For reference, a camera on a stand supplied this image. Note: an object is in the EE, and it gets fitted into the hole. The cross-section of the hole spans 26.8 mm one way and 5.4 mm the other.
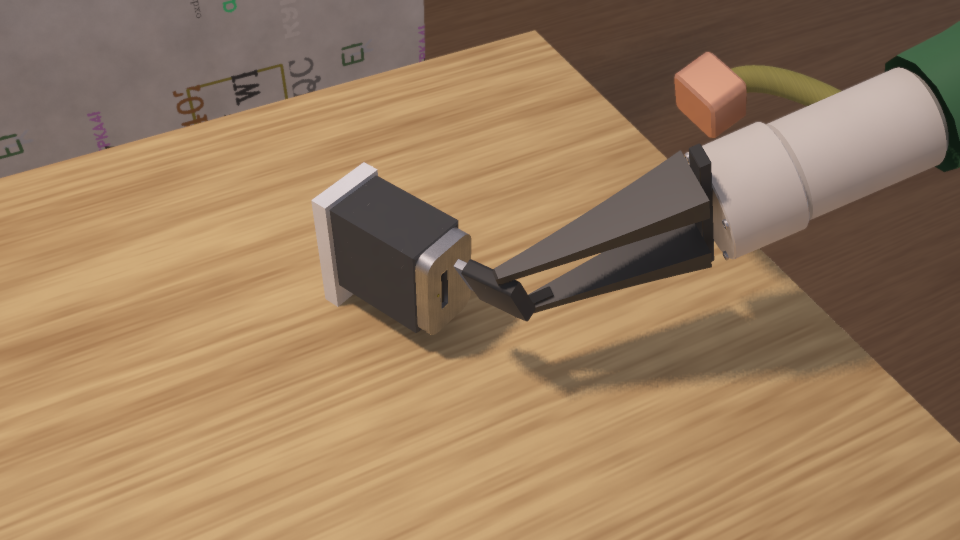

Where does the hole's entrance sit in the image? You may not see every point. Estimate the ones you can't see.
[444, 289]

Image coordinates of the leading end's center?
[463, 274]

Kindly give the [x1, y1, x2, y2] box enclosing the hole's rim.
[441, 269, 447, 309]

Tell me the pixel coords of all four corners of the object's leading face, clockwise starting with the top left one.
[458, 258], [474, 282], [469, 289], [453, 266]

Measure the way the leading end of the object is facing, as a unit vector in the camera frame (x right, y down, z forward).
[-0.79, -0.36, 0.50]

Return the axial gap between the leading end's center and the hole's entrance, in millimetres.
13.1

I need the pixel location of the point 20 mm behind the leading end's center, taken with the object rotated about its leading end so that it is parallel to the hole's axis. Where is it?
[494, 292]

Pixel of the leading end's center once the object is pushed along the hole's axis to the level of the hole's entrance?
[444, 263]

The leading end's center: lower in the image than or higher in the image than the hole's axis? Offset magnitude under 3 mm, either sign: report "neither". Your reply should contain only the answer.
Higher

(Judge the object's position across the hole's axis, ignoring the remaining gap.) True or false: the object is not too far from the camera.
True

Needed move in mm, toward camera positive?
-16.0 mm

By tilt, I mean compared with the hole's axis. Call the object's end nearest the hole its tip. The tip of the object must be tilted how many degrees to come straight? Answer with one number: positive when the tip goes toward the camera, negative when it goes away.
+5.5°

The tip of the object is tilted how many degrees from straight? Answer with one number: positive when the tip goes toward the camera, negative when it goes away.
-5.5°

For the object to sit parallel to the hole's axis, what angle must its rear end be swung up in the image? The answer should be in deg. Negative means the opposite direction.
-4.0

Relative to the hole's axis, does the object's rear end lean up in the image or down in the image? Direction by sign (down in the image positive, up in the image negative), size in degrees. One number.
-4.0

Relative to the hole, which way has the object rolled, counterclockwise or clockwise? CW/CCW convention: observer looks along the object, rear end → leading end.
Counterclockwise

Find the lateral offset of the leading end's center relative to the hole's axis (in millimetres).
20.1
